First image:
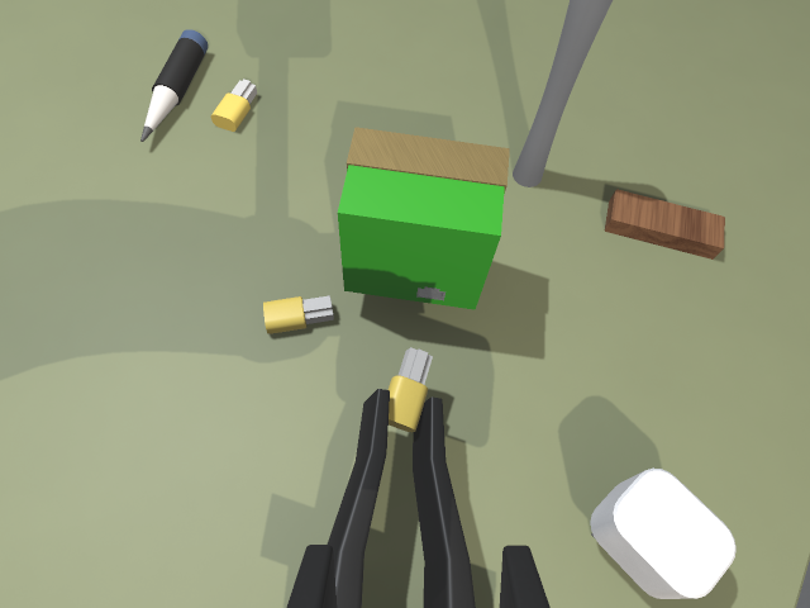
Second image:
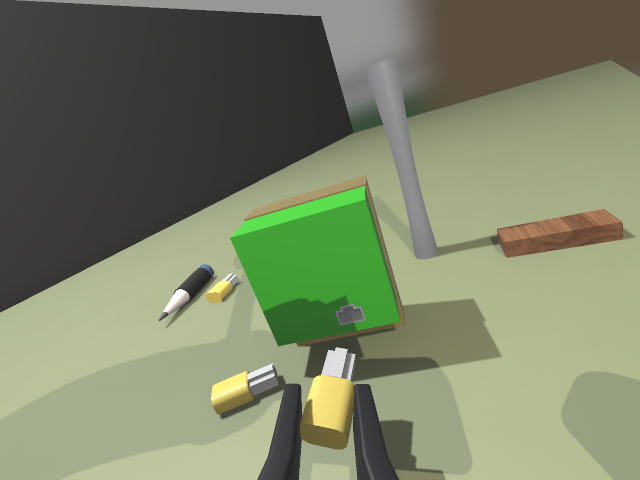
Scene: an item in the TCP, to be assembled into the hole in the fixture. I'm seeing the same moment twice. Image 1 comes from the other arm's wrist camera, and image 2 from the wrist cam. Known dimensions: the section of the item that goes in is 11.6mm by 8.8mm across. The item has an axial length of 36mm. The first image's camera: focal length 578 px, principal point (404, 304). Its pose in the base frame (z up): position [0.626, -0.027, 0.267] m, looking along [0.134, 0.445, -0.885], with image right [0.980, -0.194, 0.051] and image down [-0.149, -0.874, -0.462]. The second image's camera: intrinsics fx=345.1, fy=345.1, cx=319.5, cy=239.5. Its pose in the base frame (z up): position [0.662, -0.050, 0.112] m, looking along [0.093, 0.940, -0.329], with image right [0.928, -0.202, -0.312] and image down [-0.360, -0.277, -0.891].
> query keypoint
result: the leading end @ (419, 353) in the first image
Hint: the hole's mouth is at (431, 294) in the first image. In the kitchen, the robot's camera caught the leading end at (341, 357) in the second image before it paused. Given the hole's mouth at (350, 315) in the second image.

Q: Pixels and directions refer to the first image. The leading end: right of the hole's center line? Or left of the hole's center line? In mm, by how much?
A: Left, 1.9 mm
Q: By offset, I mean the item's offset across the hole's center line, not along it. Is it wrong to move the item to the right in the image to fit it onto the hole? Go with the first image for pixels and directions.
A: No
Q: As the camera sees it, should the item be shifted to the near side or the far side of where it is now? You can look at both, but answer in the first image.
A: the far side
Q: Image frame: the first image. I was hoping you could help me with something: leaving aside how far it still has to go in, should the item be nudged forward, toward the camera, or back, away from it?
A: back
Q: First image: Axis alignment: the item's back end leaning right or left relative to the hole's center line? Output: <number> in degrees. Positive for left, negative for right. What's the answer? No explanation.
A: +9
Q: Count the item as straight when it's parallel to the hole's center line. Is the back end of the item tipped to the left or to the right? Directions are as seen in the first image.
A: left
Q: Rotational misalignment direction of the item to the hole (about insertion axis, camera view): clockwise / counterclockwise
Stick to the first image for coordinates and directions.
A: clockwise
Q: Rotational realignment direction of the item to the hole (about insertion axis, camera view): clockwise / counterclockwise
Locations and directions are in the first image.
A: counterclockwise
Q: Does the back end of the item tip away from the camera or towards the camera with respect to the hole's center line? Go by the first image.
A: Away
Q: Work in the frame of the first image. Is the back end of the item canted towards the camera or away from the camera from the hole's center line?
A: Away
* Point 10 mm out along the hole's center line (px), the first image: (428, 311)
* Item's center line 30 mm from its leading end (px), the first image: (400, 413)
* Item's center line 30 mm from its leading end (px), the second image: (326, 421)
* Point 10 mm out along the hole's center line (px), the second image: (349, 327)
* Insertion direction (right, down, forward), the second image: [0.11, -0.38, 0.92]
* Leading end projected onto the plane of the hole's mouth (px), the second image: (345, 311)
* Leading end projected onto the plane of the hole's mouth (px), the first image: (427, 290)
